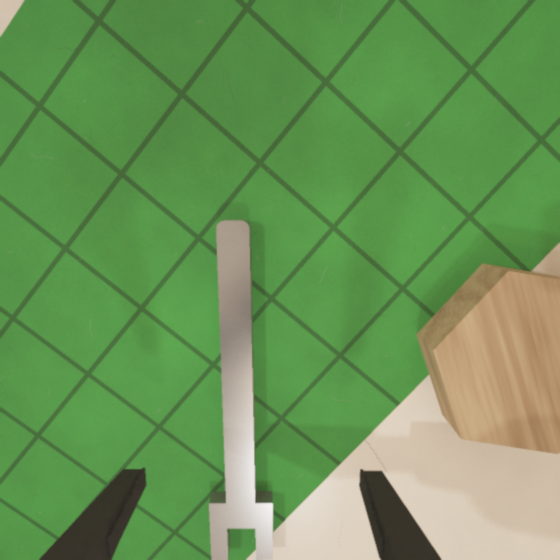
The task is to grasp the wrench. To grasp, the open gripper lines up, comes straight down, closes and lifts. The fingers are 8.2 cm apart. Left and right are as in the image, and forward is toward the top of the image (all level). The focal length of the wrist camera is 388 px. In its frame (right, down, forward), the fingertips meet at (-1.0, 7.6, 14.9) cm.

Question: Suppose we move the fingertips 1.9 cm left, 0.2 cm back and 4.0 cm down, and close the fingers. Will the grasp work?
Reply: Yes.
